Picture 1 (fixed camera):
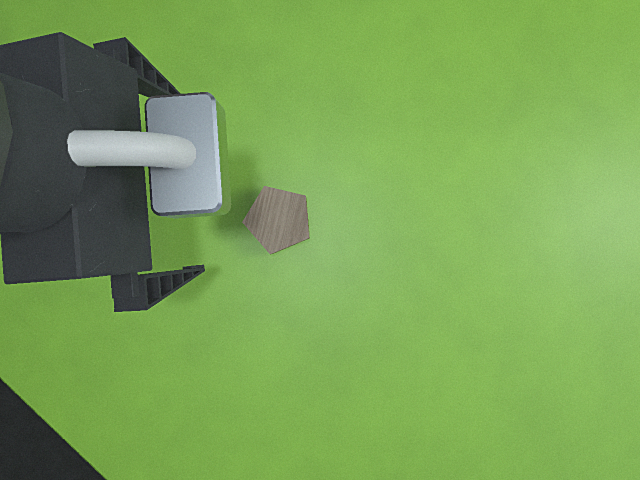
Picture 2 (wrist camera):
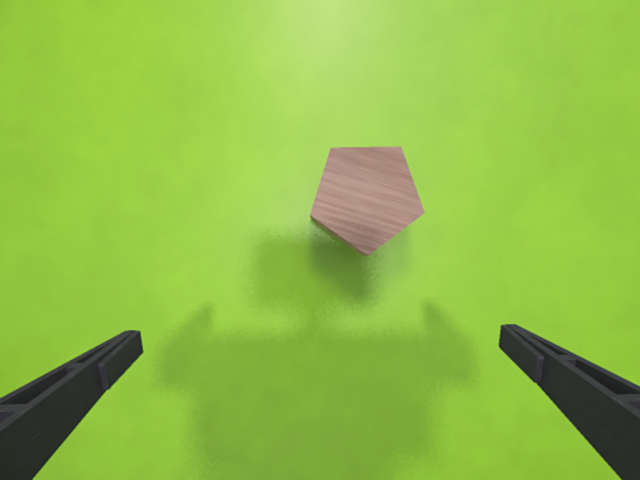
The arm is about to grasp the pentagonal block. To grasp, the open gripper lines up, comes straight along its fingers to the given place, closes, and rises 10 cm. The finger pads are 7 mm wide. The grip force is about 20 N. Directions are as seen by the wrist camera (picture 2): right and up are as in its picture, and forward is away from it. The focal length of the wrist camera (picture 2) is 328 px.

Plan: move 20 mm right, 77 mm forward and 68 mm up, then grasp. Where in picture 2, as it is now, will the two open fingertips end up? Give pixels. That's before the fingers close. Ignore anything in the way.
[260, 166] and [457, 163]

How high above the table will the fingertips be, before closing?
7 mm

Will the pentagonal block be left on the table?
No

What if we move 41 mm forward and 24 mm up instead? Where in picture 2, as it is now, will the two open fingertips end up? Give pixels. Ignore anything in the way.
[196, 252] and [445, 249]

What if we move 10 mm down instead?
[142, 375] and [498, 369]
